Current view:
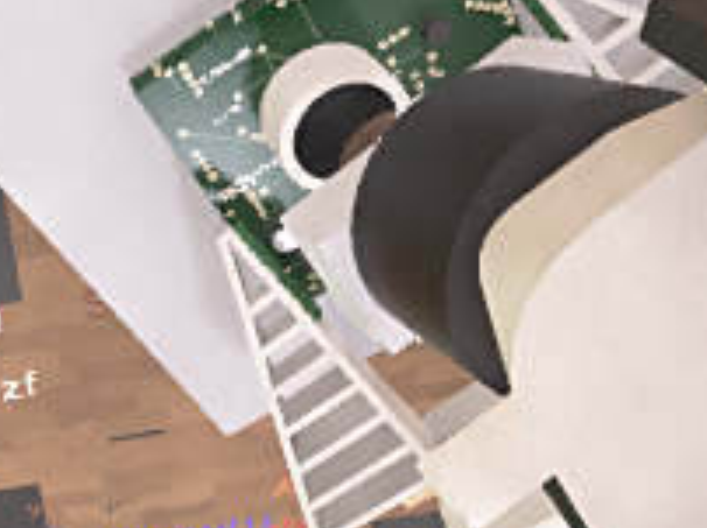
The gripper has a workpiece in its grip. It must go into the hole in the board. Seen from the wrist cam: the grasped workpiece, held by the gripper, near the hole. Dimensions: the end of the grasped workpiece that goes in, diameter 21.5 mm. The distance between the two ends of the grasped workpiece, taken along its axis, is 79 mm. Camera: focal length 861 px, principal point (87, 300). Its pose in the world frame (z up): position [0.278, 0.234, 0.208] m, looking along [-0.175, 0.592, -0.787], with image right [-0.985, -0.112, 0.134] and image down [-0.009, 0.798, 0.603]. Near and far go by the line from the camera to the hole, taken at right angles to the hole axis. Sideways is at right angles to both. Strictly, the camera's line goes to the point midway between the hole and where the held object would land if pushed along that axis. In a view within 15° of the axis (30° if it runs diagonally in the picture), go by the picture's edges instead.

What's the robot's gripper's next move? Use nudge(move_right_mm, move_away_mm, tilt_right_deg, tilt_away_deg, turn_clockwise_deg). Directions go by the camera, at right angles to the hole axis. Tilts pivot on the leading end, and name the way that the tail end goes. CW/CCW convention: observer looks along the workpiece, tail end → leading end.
nudge(-2.1, 1.3, -13, 9, 0)
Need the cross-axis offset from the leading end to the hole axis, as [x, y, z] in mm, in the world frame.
[0.4, 2.4, 0.0]
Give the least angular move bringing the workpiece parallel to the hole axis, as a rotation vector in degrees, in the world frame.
[-16, 1, 0]
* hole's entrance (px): (345, 133)
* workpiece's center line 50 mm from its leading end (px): (586, 252)
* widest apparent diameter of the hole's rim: 115 px
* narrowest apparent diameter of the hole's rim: 88 px
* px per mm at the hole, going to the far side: 4.0
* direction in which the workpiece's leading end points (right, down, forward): [-0.19, -0.36, 0.92]
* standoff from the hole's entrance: 19.3 mm
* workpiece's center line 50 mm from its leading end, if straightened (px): (540, 344)
